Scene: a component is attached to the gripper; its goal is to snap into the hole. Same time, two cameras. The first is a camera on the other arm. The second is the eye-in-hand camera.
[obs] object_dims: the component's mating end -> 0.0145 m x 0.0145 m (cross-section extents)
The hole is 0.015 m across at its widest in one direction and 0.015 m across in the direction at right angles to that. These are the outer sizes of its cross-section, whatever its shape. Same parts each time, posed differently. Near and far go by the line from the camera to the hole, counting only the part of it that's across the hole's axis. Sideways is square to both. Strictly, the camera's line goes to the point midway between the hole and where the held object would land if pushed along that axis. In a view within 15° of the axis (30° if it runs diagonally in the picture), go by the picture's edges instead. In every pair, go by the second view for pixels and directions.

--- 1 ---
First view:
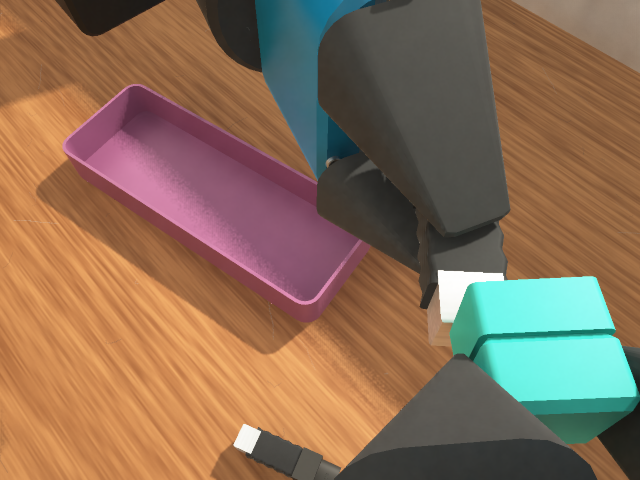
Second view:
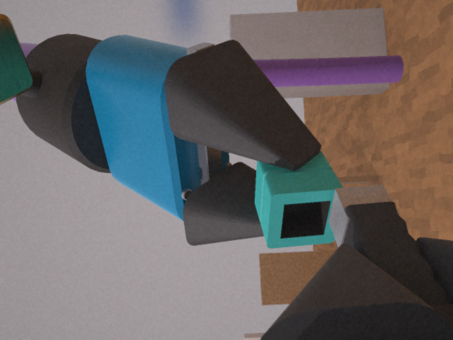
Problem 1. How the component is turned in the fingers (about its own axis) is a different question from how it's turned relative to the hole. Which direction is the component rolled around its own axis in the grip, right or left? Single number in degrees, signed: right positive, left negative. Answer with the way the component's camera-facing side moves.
0

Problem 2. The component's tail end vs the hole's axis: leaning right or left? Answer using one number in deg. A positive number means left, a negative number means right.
5

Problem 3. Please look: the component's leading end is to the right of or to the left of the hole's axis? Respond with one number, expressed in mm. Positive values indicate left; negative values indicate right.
-16.2

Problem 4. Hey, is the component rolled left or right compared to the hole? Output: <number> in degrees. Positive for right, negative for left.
-2

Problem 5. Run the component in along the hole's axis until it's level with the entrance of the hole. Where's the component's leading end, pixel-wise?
[352, 200]

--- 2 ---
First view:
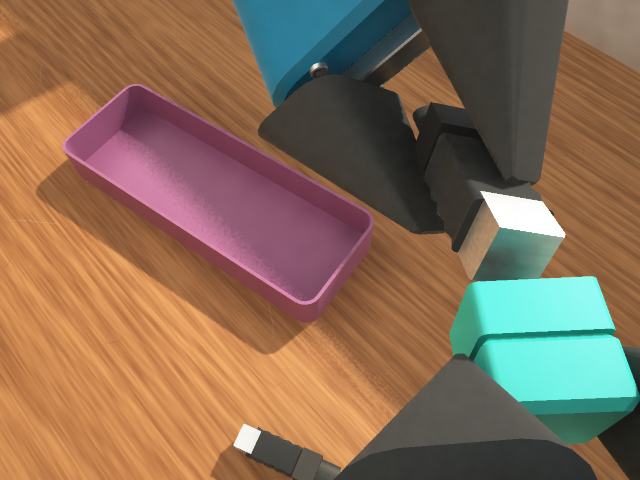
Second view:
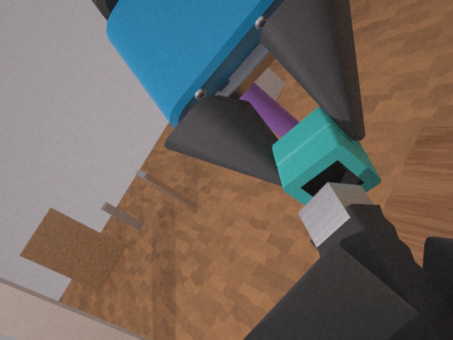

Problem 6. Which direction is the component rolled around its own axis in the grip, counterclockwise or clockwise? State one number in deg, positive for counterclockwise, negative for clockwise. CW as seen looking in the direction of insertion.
-31

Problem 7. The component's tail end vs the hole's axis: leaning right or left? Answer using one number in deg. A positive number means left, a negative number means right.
-9

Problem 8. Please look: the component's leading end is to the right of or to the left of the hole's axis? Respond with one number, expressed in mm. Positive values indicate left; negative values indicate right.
2.5

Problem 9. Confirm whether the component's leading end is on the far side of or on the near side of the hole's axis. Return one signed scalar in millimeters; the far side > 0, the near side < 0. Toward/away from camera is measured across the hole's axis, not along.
-4.3

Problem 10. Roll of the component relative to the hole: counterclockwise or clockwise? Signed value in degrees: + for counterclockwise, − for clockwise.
16

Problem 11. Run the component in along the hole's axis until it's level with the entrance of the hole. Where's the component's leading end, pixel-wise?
[321, 179]

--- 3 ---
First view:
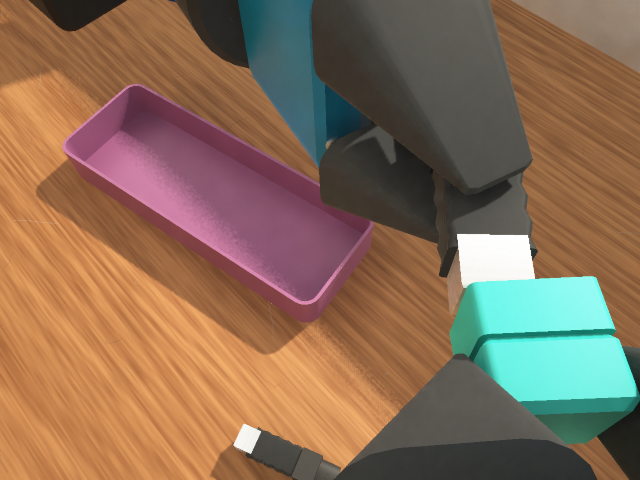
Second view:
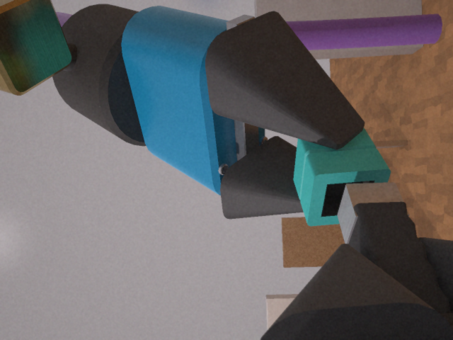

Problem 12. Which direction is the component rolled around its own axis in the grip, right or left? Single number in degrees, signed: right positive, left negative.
0

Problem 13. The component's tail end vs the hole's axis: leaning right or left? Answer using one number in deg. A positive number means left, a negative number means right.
5

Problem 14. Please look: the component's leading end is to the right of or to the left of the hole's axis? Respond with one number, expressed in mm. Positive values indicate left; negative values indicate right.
-5.0

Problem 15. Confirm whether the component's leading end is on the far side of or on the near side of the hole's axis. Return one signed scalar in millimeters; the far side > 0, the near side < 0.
-1.5

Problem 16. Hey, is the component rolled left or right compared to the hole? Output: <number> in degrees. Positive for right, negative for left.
0

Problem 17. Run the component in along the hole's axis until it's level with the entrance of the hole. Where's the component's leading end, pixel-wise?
[360, 190]
